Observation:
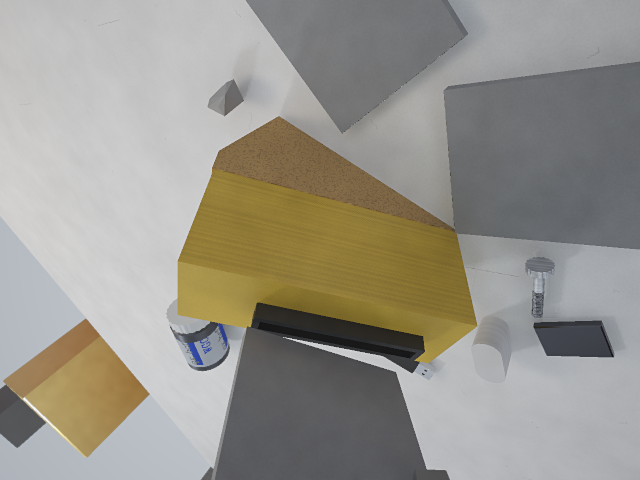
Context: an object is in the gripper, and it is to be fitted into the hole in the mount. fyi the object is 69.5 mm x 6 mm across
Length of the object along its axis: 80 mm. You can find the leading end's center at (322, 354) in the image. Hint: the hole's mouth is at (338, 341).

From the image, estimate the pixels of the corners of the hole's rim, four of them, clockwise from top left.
(259, 321), (416, 352), (409, 358), (257, 328)
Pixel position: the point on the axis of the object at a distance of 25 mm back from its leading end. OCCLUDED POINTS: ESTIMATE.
(325, 400)
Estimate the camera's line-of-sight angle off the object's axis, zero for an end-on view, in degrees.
41
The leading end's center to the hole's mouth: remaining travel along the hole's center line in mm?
4.7 mm
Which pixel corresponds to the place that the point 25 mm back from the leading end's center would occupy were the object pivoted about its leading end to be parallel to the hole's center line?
(318, 416)
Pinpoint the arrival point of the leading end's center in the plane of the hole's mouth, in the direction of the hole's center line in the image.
(322, 344)
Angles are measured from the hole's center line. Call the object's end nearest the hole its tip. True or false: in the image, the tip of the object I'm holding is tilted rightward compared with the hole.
False
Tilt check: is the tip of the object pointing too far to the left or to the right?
left
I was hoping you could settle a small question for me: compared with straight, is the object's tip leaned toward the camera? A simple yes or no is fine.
No
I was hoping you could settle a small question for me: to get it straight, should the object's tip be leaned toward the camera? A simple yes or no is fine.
Yes
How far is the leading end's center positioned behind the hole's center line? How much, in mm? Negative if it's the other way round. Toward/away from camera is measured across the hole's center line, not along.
4.4
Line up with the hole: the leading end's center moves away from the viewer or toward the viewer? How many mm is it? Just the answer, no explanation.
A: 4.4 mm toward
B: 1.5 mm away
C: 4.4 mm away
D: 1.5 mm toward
A
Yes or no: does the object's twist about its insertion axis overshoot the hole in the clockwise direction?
Yes
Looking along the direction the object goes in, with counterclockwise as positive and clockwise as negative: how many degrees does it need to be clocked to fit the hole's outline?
6°
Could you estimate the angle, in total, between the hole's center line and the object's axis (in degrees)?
26
